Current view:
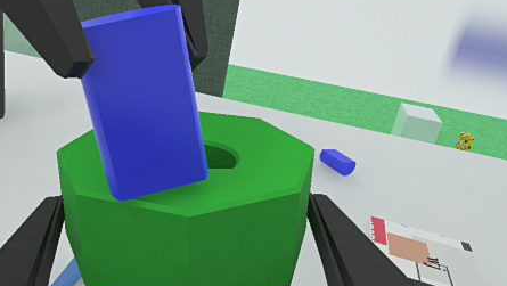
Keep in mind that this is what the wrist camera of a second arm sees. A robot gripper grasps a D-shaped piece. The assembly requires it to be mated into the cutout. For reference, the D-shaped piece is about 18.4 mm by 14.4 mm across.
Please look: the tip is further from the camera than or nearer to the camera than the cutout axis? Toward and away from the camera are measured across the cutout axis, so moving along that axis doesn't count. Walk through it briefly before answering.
Tip at [158, 178], cutout at [192, 156]
Gap along the axis ≈ 1.7 mm
Pushed straight in, it lands at [159, 186]
Its miss has a component of 29.7 px nearer to the camera
Scale that way ≈ 2.12 px/mm
Offset = 29.7 / 2.12 = 14.0 mm
Final answer: nearer
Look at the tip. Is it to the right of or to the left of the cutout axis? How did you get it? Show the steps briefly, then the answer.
Tip at [158, 178], cutout at [192, 156]
Gap along the axis ≈ 1.7 mm
Pushed straight in, it lands at [159, 186]
Its miss has a component of 33.3 px to the left
Scale that way ≈ 5.03 px/mm
Offset = 33.3 / 5.03 = 6.6 mm
Final answer: left
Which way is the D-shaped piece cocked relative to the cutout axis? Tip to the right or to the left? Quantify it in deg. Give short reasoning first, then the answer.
Tip at [158, 178]
20 mm back along its center line: [135, 72]
If it were straight, that would be at [156, 70]
The difference has a component of 20.2 px to the left
At about 5.97 px/mm, that's 20.2 / 5.97 = 3.4 mm
Its back end leans asin(3.4 / 20) = 10° that way, so its tip points to the right
Final answer: right, 10 degrees
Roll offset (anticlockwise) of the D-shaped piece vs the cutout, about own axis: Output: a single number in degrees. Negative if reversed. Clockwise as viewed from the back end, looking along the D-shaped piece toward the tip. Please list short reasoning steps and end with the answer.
Across its tip, its midline runs from [110, 191] to [206, 166]
Matched to the cutout, that would run from [110, 186] to [208, 170]
So it's rolled about 12° anticlockwise
Final answer: 12
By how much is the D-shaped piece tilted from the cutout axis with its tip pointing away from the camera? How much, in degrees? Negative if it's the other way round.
0
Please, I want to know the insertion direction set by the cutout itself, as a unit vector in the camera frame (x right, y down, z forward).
[0.01, 0.93, 0.37]
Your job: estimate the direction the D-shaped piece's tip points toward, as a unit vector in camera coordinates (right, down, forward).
[0.18, 0.91, 0.36]
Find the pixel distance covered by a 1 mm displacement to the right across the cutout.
4.7
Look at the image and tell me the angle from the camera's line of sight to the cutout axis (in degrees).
67 degrees
